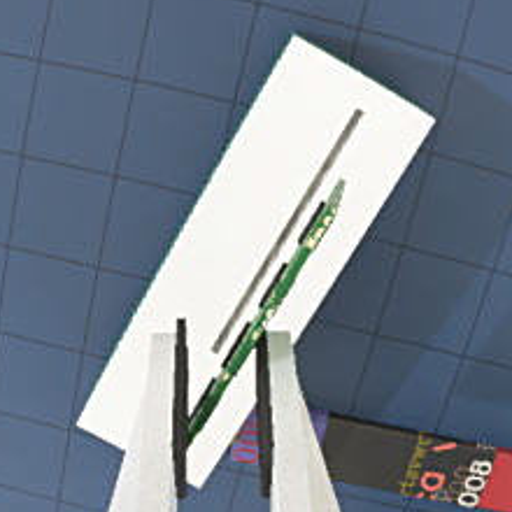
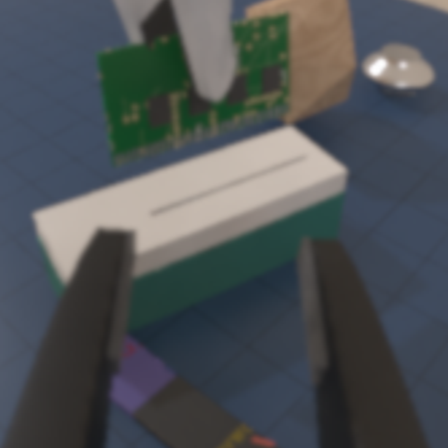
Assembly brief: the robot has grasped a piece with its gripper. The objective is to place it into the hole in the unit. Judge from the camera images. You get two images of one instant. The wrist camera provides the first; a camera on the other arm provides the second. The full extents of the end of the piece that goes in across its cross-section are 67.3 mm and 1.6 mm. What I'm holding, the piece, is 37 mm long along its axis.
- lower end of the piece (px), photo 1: [258, 316]
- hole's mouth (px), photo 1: [284, 236]
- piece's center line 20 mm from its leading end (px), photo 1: [243, 346]
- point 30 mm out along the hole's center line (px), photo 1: [283, 275]
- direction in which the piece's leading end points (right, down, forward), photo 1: [0.17, -0.29, 0.94]
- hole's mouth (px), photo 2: [234, 183]
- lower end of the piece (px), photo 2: [206, 137]
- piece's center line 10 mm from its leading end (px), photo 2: [205, 110]
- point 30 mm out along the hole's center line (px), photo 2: [236, 112]
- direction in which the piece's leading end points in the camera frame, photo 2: [0.04, 0.88, 0.47]
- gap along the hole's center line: 24 mm
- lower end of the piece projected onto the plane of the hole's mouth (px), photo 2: [207, 195]
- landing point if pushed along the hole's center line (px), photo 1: [262, 279]

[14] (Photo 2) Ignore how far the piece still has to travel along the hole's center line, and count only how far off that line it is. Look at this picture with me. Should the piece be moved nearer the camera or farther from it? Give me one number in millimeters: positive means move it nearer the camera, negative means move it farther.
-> -7 mm

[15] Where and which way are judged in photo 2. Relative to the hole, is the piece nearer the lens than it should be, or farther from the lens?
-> Nearer

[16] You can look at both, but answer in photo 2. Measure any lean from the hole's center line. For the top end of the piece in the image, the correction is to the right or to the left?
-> right

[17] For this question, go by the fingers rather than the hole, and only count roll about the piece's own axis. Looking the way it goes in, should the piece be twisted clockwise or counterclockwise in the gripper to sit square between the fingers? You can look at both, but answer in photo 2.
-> It should be twisted counterclockwise in the gripper.

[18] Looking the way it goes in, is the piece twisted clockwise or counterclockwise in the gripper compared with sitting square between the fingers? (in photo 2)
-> It's twisted clockwise in the gripper.

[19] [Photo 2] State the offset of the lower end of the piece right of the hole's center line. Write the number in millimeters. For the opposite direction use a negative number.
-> -10

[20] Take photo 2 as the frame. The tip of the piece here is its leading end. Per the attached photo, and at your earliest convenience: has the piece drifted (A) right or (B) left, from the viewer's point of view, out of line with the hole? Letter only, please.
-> B

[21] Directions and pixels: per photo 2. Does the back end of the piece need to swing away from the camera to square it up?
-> No

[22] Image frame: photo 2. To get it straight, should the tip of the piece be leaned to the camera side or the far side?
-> Lean it 7° to the far side.
